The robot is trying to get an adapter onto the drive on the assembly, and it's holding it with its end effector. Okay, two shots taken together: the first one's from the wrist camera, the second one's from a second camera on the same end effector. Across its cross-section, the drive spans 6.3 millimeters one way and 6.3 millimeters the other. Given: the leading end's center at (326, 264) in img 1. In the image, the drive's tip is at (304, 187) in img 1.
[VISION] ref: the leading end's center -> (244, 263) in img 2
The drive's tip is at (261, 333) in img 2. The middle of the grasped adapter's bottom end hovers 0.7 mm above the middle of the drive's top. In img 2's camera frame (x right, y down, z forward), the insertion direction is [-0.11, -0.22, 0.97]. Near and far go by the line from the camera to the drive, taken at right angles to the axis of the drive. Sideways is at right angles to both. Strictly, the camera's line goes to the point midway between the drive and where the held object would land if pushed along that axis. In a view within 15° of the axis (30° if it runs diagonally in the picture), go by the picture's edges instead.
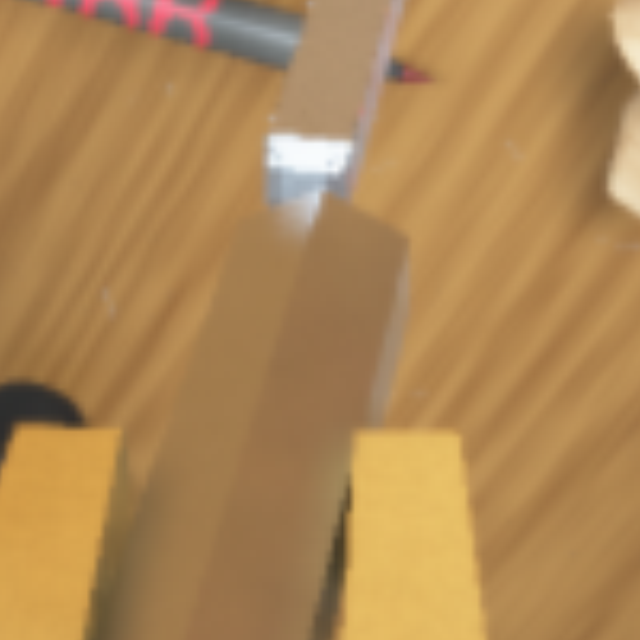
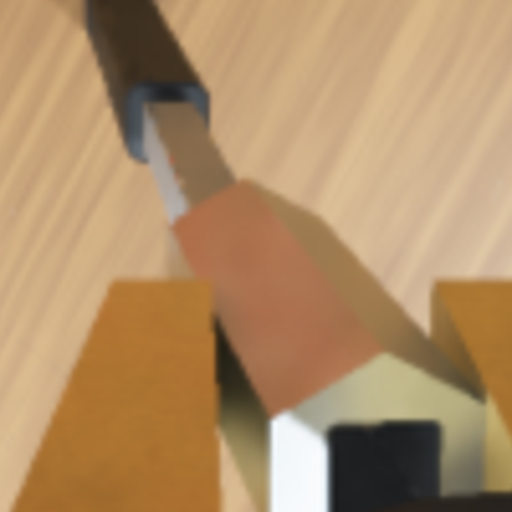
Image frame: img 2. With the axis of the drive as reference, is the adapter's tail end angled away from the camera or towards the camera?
Towards

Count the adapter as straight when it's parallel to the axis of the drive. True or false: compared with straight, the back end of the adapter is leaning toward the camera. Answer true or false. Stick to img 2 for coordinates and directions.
true

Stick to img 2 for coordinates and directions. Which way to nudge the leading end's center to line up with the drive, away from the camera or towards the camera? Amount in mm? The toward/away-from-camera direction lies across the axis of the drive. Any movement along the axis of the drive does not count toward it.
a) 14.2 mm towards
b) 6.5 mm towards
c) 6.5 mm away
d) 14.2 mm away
c

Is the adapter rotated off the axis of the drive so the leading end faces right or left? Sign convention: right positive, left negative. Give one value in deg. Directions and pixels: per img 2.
-2

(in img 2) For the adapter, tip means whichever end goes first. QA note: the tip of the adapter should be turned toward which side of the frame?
Right
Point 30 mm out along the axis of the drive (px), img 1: (223, 457)
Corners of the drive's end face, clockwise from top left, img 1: (269, 154), (339, 162), (337, 220), (269, 212)
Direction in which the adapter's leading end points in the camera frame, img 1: [0.15, -0.62, 0.77]
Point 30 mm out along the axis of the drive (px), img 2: (330, 487)
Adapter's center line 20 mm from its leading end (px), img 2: (292, 337)
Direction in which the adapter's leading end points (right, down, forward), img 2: [-0.14, -0.17, 0.98]
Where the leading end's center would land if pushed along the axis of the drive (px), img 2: (243, 261)
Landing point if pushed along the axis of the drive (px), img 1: (327, 259)

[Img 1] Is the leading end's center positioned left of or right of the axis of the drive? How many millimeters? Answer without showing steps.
3.1 mm right
